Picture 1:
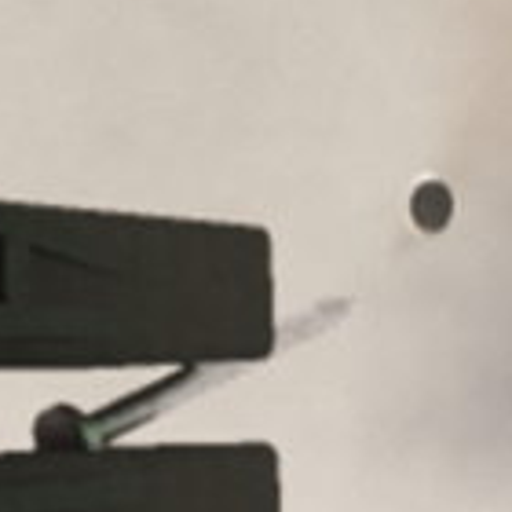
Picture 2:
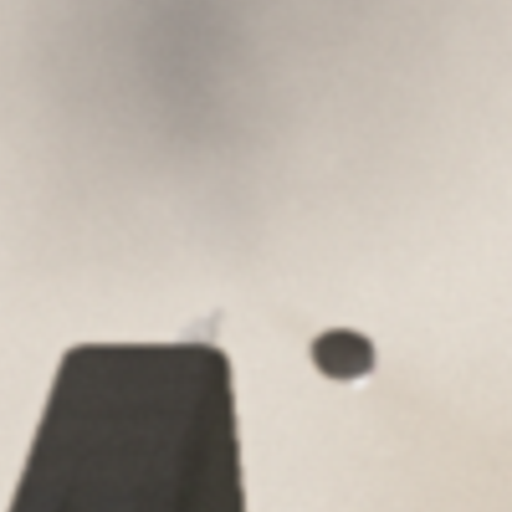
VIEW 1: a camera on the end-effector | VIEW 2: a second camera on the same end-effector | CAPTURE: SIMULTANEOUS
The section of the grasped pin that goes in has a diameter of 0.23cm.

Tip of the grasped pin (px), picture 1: (358, 297)
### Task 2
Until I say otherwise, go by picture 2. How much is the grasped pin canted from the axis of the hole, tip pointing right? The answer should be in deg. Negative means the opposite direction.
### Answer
19
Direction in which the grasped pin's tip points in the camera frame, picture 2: [0.33, -0.44, 0.83]
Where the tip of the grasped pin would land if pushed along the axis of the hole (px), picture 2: (228, 287)
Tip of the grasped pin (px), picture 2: (223, 307)
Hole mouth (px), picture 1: (428, 205)
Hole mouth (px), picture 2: (343, 358)
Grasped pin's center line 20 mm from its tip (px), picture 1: (180, 386)
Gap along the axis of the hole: 2.0 mm
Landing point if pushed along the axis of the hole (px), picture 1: (374, 298)
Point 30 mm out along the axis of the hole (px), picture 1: (133, 166)
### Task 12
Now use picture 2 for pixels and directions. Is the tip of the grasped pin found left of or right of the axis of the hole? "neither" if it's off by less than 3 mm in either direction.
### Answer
Left
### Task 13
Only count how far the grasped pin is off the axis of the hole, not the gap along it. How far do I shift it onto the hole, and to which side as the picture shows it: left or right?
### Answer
8.0 mm to the right
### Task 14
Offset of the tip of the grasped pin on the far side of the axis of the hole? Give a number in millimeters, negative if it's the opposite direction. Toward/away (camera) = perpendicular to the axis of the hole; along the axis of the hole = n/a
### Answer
-3.8
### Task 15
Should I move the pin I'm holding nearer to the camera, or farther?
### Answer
I should move it farther.
